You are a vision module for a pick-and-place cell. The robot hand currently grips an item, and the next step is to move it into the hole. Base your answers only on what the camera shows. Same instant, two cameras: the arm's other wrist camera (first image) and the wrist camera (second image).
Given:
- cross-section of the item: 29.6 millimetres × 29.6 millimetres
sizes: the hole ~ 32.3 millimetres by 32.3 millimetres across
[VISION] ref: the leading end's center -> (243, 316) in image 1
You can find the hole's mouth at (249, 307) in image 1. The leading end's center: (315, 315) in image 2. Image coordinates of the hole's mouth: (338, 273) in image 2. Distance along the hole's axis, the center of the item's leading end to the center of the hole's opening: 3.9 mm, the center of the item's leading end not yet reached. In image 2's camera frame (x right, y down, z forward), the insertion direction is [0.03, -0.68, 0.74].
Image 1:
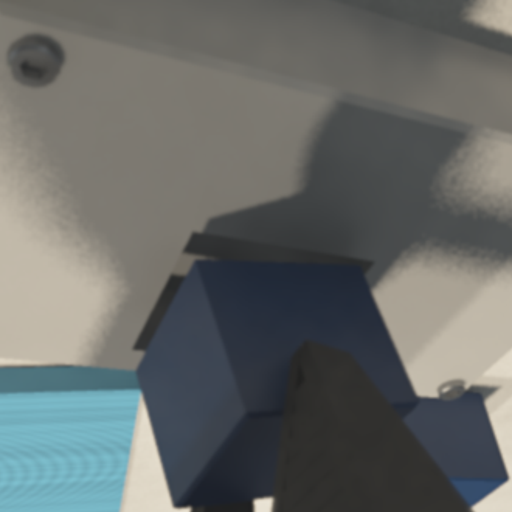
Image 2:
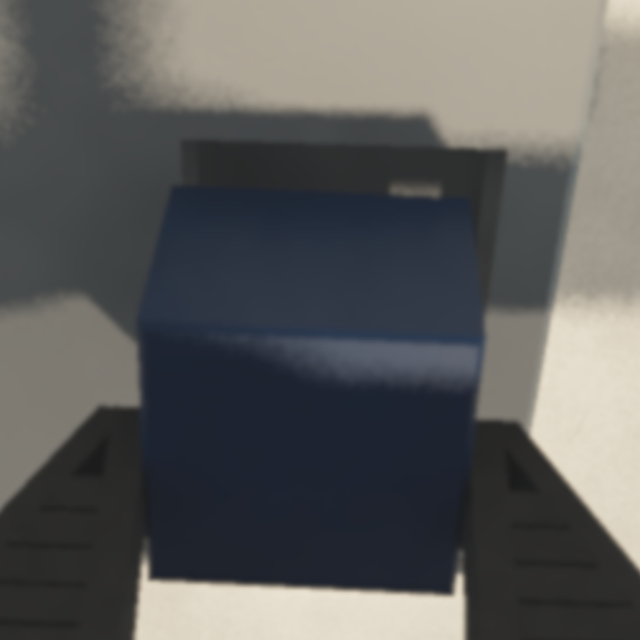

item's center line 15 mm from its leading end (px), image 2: (310, 395)
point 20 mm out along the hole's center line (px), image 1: (267, 407)
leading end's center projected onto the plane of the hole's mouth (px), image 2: (316, 291)
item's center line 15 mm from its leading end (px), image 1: (270, 392)
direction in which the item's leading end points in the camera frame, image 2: [0.05, -0.56, 0.82]
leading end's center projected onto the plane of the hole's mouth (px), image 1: (240, 297)
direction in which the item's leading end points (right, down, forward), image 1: [-0.29, -0.85, 0.44]

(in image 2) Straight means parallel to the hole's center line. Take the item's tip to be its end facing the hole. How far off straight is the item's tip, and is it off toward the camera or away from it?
8°, away from the camera

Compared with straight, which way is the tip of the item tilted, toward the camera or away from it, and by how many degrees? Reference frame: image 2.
Away from the camera, 8°
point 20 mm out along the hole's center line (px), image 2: (336, 402)

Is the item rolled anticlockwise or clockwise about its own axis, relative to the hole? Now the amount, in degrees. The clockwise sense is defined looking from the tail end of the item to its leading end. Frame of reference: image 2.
0°

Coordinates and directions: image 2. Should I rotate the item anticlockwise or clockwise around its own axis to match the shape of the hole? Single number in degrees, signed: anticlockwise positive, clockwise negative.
0

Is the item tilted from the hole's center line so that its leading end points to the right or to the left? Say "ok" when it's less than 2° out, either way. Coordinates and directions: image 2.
ok
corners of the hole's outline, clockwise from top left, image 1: (192, 231), (375, 261), (292, 366), (131, 349)

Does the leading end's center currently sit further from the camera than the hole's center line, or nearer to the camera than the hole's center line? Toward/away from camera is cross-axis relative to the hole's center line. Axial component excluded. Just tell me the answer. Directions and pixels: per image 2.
further

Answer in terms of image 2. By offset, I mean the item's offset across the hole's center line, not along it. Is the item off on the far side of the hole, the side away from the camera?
Yes
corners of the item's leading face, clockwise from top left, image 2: (179, 187), (462, 200), (438, 429), (184, 417)

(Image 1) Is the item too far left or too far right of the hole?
left

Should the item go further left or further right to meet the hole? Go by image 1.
right
